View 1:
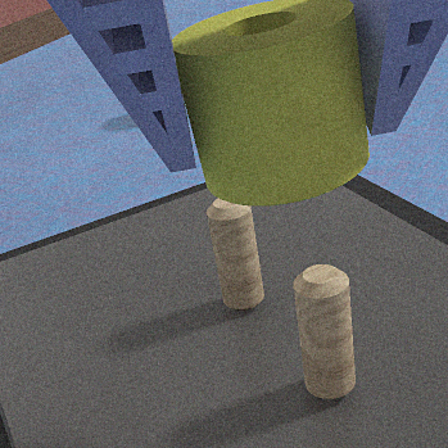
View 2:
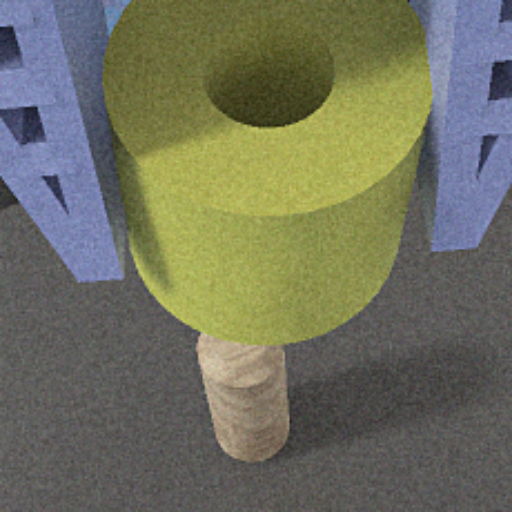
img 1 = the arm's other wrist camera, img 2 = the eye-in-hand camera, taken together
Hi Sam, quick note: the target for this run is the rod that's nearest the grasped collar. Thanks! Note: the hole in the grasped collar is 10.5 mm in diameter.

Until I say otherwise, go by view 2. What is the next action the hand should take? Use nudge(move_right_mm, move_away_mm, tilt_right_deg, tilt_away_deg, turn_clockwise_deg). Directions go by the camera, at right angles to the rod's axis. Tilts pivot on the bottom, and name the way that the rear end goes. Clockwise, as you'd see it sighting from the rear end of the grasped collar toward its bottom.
nudge(-3.9, -0.8, -4, 0, 0)

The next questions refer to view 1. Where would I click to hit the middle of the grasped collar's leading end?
(286, 166)

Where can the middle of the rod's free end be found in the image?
(320, 273)

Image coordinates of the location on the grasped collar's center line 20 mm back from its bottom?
(262, 37)

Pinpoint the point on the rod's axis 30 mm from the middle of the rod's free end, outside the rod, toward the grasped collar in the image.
(304, 108)

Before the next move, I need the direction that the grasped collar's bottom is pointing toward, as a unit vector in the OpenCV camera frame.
[0.20, 0.80, 0.56]

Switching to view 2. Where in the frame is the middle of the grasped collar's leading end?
(263, 224)

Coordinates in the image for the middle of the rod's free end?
(239, 339)

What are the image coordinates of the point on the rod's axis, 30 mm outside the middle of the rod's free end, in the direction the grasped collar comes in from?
(216, 186)

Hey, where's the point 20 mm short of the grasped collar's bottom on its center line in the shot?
(267, 87)

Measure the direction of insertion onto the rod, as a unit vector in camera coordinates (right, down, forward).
[0.08, 0.31, 0.95]

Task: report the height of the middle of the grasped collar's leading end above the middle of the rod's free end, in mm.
22 mm

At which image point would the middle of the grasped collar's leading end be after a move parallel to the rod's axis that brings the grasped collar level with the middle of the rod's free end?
(273, 329)

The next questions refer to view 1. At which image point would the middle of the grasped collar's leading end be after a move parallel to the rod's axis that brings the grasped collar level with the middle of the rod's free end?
(299, 280)

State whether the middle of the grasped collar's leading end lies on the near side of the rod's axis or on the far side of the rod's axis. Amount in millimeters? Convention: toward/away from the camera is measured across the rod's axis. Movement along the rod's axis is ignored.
near side, 2 mm

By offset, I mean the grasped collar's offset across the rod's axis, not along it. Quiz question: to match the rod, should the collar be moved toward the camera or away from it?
Away from it
